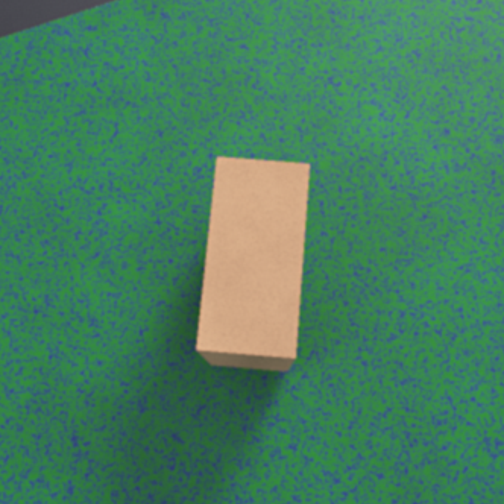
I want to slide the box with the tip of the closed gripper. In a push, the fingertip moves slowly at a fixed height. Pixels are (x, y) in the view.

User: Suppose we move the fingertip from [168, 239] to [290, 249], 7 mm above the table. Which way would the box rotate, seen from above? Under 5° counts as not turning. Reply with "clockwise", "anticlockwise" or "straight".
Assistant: clockwise
